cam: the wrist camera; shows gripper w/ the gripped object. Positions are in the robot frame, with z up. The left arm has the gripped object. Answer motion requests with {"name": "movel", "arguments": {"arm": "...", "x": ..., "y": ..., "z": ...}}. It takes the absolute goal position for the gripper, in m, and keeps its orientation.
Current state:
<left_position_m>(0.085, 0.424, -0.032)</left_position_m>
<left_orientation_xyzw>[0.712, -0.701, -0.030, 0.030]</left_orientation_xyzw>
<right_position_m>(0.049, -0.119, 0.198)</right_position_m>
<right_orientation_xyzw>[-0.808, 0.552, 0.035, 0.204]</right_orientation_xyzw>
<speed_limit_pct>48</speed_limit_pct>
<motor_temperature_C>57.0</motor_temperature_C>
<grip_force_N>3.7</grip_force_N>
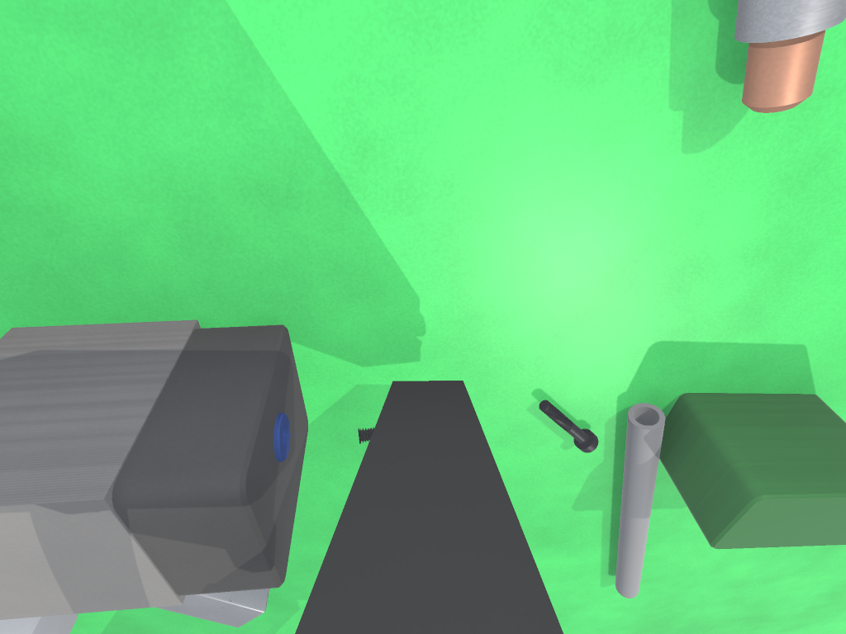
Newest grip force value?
3.7 N
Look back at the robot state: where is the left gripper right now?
(0.085, 0.424, -0.032)
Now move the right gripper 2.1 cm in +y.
{"name": "movel", "arguments": {"arm": "right", "x": 0.049, "y": -0.098, "z": 0.198}}
